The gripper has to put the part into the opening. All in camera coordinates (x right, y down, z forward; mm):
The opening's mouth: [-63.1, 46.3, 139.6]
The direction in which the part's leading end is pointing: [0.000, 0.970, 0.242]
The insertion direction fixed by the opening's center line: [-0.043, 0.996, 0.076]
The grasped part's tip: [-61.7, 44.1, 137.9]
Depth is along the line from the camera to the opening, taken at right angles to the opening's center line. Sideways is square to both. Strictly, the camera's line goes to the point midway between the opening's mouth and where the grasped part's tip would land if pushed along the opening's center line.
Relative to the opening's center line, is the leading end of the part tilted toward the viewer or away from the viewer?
away

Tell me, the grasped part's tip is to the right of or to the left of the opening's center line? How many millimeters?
0.6 mm right

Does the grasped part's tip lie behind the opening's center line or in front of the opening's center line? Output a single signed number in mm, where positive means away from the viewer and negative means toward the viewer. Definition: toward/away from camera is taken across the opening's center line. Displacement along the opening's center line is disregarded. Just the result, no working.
-2.0

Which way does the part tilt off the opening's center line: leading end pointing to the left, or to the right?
right
